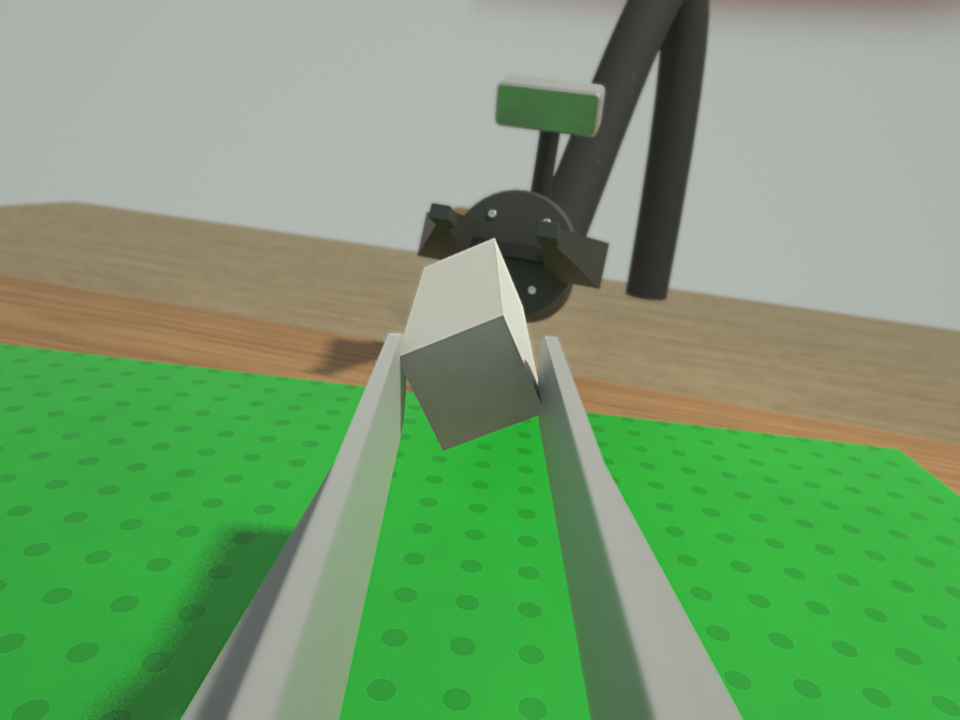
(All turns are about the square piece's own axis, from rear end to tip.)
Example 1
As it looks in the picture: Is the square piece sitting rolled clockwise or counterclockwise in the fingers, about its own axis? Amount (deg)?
Counterclockwise, 24 degrees
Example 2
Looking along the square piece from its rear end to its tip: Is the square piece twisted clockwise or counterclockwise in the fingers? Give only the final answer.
Counterclockwise
